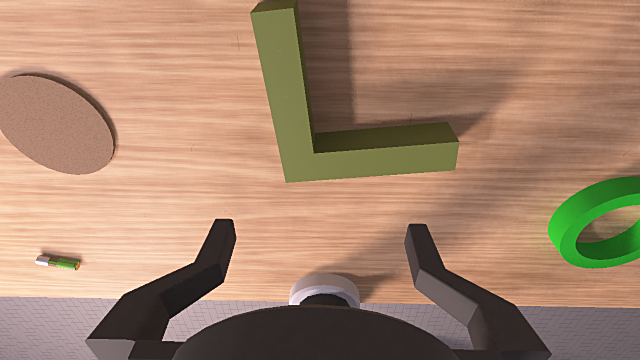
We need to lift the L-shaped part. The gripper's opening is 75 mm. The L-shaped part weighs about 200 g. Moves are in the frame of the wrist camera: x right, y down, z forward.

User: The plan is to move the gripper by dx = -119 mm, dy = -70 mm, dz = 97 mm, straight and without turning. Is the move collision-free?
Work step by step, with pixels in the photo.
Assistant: Path of the gripper's tip: (320, 232) to (154, 114)
Height above the table: 159 mm to 42 mm
Nothing is in the way.
Answer: Yes
